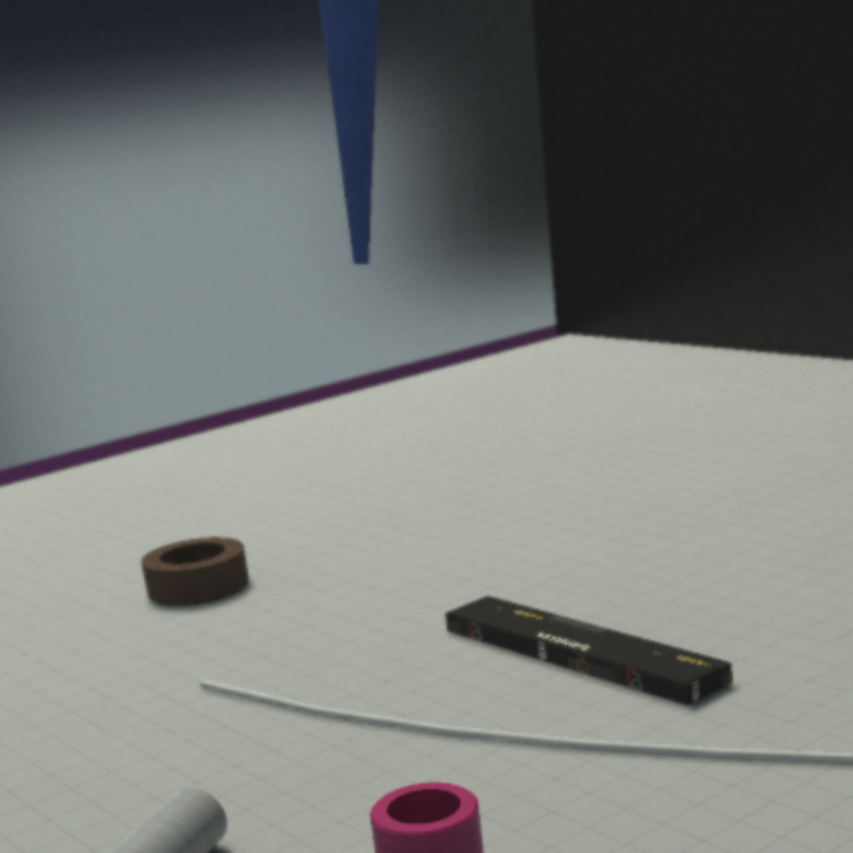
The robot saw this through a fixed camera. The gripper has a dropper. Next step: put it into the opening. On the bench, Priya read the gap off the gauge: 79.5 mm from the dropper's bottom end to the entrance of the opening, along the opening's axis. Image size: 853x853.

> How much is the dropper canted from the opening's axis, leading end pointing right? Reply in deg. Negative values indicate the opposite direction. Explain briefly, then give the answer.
Leading end at (361, 264)
20 mm back along its center line: (353, 102)
If it were straight, that would be at (341, 101)
The difference has a component of 12.6 px right
At about 7.84 px/mm, that's 12.6 / 7.84 = 1.6 mm
Its tail end leans asin(1.6 / 20) = 5° that way, so its leading end points left
Answer: -5
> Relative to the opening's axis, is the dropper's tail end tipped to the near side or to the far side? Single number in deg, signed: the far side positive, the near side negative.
8
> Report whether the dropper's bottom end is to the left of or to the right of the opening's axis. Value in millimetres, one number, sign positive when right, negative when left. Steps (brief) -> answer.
Leading end at (361, 264), opening at (423, 806)
Gap along the axis ≈ 79.5 mm
Pushed straight in, it lands at (427, 796)
Its miss has a component of 4.9 px right
Scale that way ≈ 6.53 px/mm
Offset = 4.9 / 6.53 = 0.8 mm
Answer: 0.8
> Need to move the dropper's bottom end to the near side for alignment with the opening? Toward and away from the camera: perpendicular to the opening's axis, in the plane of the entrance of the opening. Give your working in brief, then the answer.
Leading end at (361, 264), opening at (423, 806)
Gap along the axis ≈ 79.5 mm
Pushed straight in, it lands at (427, 796)
Its miss has a component of 9.1 px to the far side
Scale that way ≈ 3.0 px/mm
Offset = 9.1 / 3.0 = 3.0 mm
Answer: yes
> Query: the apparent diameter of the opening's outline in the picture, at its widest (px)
74 px
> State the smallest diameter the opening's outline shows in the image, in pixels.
34 px
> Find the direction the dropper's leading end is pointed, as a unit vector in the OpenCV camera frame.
[0.03, 0.96, 0.27]
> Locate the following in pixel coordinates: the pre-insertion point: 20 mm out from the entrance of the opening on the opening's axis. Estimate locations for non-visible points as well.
(408, 686)
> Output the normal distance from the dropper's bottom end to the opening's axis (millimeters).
3.1 mm
